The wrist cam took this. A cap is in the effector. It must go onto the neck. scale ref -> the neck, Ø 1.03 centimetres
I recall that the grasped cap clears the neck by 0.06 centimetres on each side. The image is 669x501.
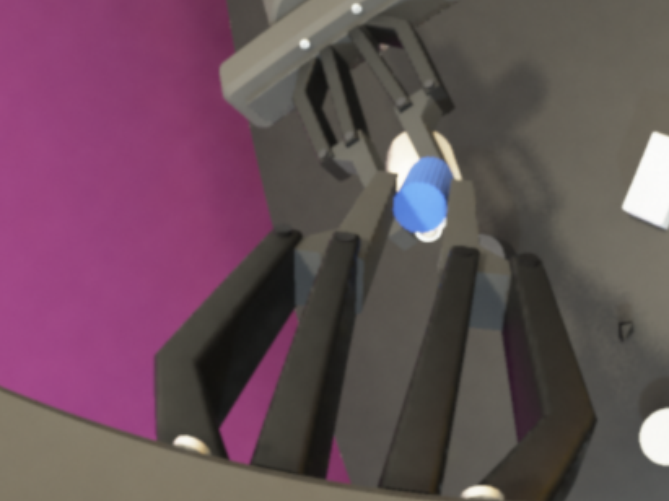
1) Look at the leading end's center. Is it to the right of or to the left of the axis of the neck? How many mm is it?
Right, 3 mm

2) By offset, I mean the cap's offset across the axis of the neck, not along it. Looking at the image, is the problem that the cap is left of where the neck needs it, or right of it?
It's right of it.

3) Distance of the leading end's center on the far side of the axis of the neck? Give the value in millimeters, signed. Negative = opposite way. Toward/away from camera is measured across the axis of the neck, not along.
-23

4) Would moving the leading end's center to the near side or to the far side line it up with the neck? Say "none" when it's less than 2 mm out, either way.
Far side

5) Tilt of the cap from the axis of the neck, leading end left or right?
Right

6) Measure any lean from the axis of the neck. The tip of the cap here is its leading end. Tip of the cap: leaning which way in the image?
Right

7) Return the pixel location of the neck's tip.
(428, 228)

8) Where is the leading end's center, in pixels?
(430, 179)

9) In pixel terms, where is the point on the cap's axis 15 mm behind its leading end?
(425, 193)

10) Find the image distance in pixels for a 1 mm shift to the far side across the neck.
2.4

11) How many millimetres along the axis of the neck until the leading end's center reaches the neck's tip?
11 mm

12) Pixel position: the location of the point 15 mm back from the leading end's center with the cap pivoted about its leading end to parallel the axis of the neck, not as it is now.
(432, 193)

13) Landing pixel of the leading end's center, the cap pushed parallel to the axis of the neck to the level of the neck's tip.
(429, 171)

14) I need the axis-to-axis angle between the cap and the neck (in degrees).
9.5°
